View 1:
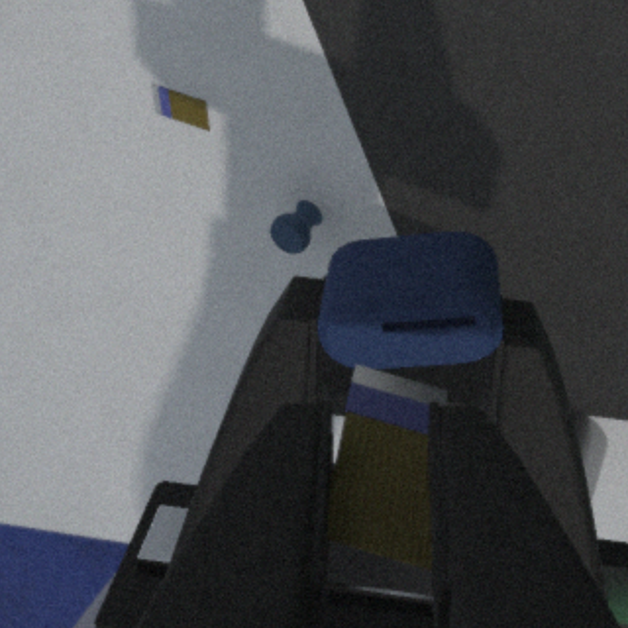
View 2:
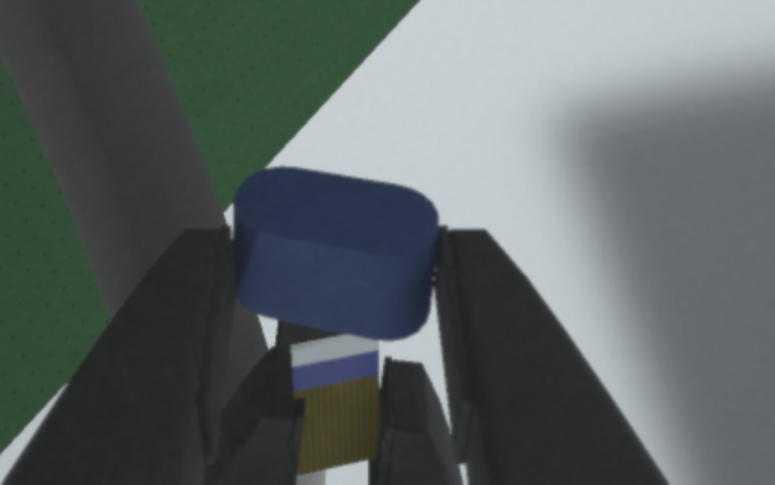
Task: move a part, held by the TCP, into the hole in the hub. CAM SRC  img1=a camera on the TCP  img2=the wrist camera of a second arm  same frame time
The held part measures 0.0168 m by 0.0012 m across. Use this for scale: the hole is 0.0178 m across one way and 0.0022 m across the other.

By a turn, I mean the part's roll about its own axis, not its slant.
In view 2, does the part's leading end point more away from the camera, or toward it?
toward
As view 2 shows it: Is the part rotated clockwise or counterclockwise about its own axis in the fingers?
counterclockwise
